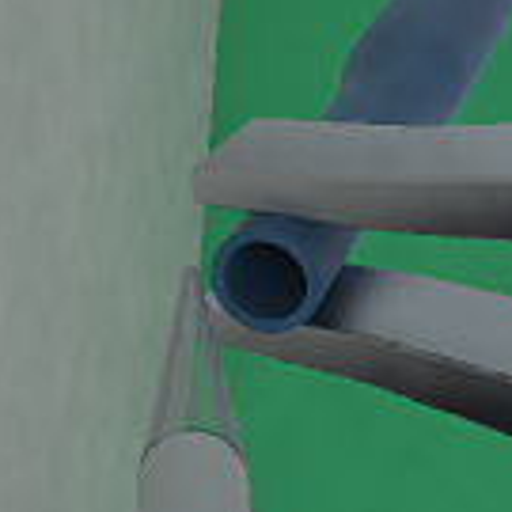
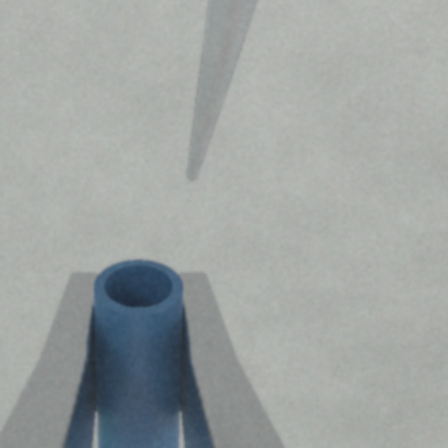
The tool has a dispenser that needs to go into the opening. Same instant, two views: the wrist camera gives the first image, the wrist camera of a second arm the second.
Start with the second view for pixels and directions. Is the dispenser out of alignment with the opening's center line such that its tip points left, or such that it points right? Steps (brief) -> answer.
Tip at [191, 176]
20 mm back along its center line: [215, 72]
If it were straight, that would be at [195, 50]
The difference has a component of 18.5 px right
At about 7.23 px/mm, that's 18.5 / 7.23 = 2.6 mm
Its back end leans asin(2.6 / 20) = 7° that way, so its tip points left
Answer: Left
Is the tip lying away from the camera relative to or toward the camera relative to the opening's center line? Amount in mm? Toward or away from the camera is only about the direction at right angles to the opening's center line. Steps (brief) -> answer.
The second view: tip at [191, 176], opening at [138, 285]
The first view: tip at [191, 273], opening at [264, 281]
Let g be the gap along the axis, d the offset away from the second view's camera, and s the offset to the right in the second view
s ≈ 8.0 mm
In the second view it looks 15.8 mm out along the axis: 0.81 g + 0.59 d - 0.03 s = 15.8
In the first view it looks -7.3 mm across the axis (right is positive): -0.88 d - 0.48 s = -7.3
Solving: g = 16.9 mm, d = 3.9 mm
Answer: 3.9 mm away
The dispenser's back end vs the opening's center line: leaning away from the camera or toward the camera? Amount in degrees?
18° toward
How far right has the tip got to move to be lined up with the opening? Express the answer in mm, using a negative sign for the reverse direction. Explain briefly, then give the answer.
Tip at [191, 176], opening at [138, 285]
Gap along the axis ≈ 17.0 mm
Pushed straight in, it lands at [189, 271]
Its miss has a component of 50.4 px right
Scale that way ≈ 6.32 px/mm
Offset = 50.4 / 6.32 = 8.0 mm
Answer: -8.0
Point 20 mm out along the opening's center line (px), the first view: [214, 353]
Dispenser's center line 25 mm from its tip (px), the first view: [191, 351]
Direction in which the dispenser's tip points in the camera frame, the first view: [0.00, -0.23, 0.97]
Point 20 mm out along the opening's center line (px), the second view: [138, 169]
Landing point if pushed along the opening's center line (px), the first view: [235, 216]
